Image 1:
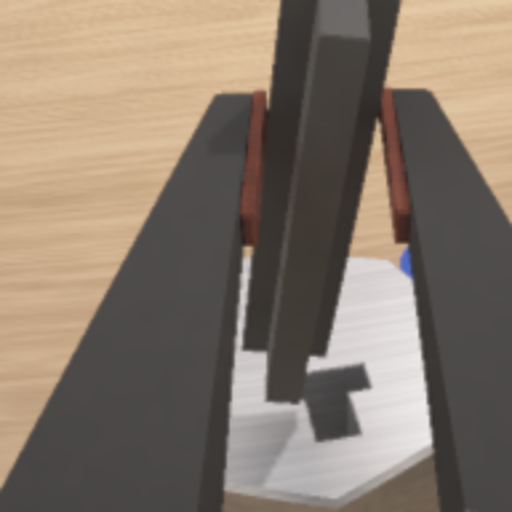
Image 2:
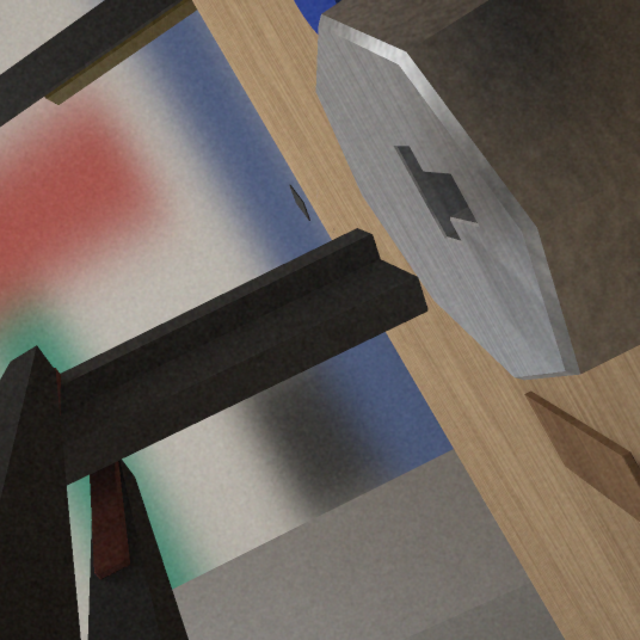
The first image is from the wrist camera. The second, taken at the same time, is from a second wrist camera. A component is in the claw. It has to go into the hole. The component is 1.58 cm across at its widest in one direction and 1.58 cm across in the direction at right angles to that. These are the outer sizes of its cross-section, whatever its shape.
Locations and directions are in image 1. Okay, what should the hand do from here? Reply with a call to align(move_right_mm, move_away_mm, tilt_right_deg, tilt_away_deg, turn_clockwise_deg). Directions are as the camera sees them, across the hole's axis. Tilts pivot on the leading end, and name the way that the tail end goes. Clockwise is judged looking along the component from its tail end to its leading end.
align(8.3, 1.2, -8, 8, -11)
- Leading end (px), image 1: x=283, y=369
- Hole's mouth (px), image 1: x=328, y=403
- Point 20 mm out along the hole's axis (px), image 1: x=327, y=331
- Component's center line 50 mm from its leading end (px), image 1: x=316, y=171
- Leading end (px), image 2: x=396, y=279
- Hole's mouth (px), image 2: x=440, y=196
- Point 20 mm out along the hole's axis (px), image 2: x=325, y=263
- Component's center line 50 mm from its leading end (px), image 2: x=121, y=413
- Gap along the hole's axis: 11.8 mm
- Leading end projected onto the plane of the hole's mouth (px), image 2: x=465, y=241
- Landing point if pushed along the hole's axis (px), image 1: x=286, y=409
